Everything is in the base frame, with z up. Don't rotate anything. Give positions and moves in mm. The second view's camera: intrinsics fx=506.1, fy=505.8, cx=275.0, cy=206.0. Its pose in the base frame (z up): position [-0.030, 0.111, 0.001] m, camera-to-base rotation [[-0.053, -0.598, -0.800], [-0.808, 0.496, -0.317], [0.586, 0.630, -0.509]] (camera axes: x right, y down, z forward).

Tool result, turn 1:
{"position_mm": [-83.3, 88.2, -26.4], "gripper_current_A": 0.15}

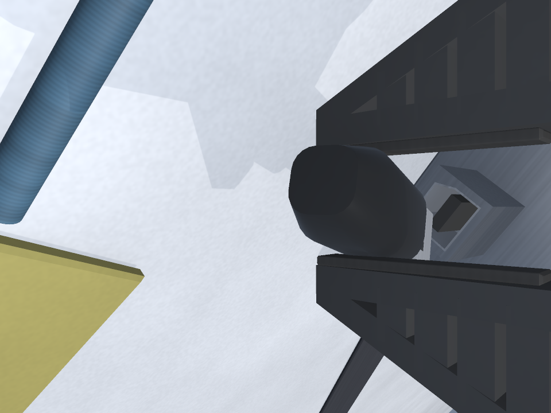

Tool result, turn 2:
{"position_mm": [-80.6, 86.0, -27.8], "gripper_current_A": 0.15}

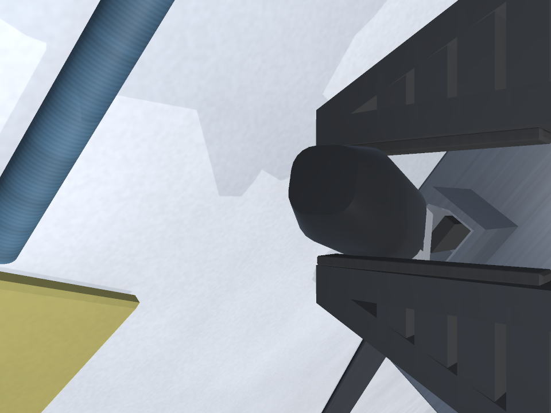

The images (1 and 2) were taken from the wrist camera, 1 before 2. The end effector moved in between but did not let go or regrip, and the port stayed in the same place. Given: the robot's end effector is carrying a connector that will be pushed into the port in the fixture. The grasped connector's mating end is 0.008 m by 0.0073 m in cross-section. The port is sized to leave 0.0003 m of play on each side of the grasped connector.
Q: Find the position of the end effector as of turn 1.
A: [-83.3, 88.2, -26.4]
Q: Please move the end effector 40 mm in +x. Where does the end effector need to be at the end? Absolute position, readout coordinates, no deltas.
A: [-40.6, 86.0, -27.8]
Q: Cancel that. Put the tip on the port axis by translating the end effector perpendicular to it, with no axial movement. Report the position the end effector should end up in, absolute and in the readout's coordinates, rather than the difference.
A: [-79.9, 85.5, -27.3]
